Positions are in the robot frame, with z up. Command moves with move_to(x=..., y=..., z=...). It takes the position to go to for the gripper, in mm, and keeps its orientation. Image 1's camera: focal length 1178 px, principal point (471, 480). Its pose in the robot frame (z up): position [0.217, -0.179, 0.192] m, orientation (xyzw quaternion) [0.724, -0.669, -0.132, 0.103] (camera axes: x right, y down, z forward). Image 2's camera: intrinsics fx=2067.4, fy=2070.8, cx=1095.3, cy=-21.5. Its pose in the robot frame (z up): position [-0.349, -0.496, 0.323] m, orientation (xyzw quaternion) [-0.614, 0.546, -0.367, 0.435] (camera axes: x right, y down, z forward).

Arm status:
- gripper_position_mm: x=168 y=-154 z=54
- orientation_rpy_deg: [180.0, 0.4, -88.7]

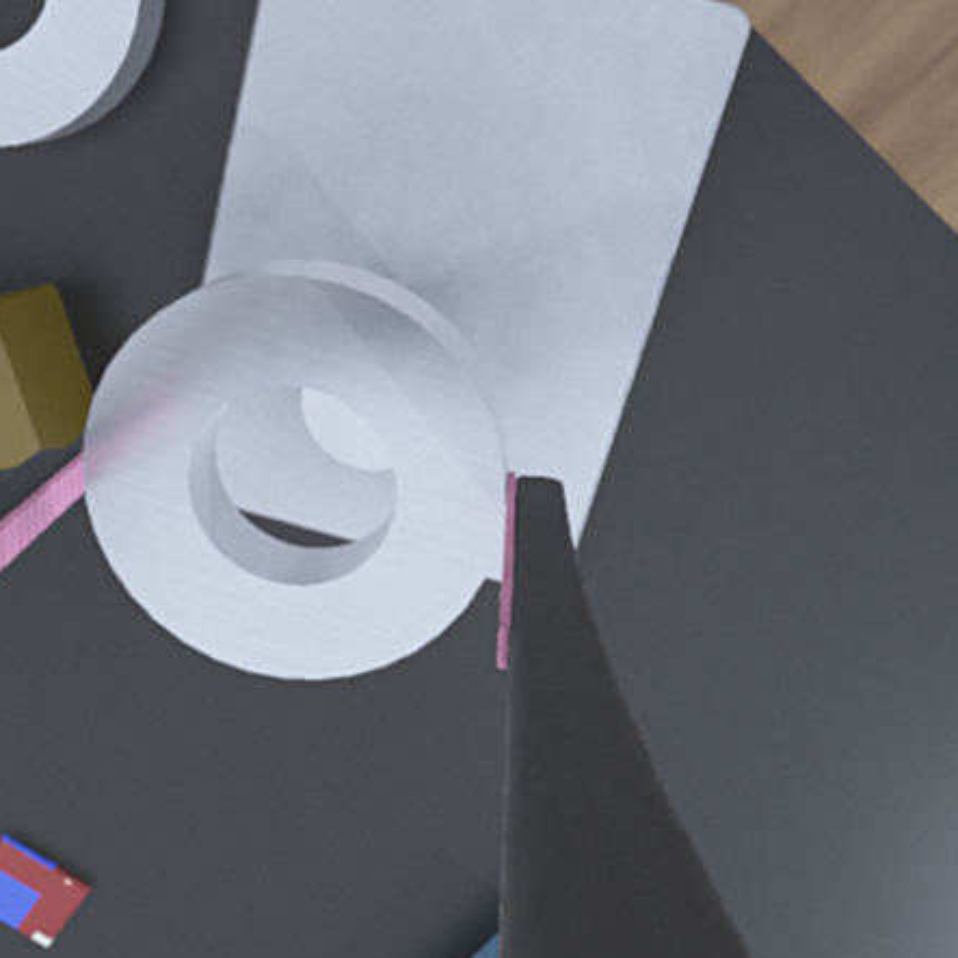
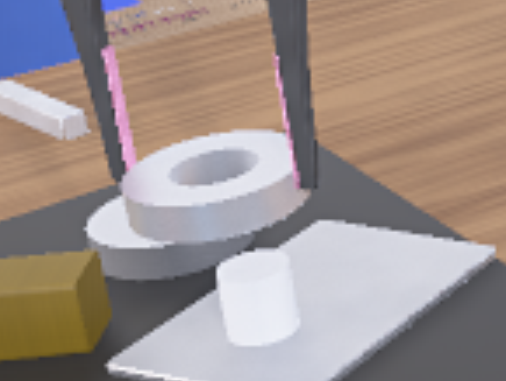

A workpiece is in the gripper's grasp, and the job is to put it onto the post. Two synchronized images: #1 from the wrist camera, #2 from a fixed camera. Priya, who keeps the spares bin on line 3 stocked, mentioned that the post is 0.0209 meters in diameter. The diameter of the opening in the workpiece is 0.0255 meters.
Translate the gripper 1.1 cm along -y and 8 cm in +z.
move_to(x=168, y=-165, z=134)
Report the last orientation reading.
[180.0, 0.4, -88.7]
